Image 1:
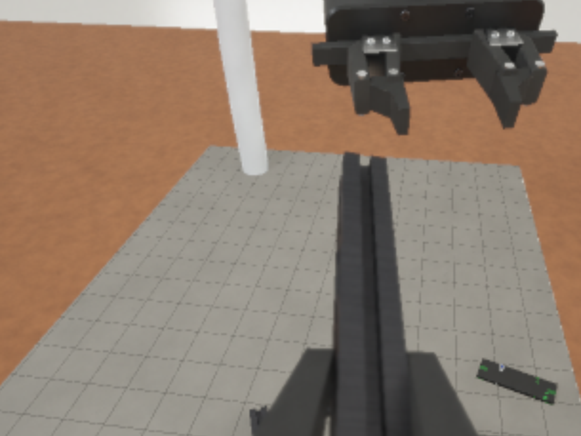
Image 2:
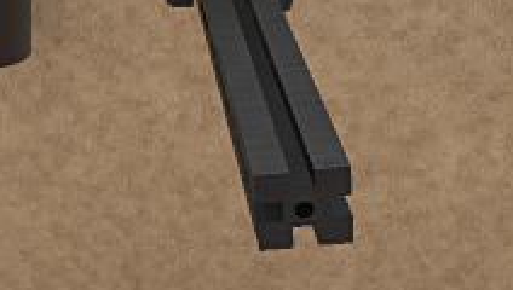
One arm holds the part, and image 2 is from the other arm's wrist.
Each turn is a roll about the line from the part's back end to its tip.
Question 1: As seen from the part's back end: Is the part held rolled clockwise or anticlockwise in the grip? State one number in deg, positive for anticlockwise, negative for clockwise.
-10
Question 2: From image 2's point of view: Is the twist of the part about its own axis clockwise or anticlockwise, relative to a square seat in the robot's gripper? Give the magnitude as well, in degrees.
10 degrees anticlockwise
